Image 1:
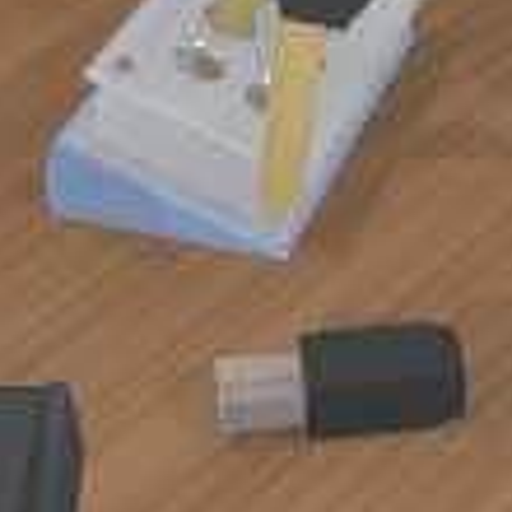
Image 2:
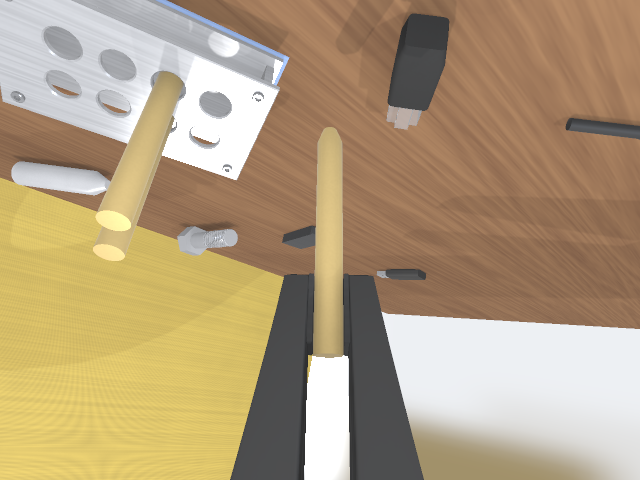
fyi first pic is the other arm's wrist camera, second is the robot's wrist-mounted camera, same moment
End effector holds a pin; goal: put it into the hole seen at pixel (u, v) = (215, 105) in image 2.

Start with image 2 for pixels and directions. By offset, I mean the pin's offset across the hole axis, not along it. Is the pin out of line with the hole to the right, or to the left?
right
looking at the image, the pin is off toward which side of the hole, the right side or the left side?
the right side
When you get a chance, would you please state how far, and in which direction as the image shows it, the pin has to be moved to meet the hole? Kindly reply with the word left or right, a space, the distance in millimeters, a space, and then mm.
left 40.1 mm
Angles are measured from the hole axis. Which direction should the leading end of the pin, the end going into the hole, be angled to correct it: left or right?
right
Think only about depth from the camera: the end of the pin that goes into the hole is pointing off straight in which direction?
Toward the camera
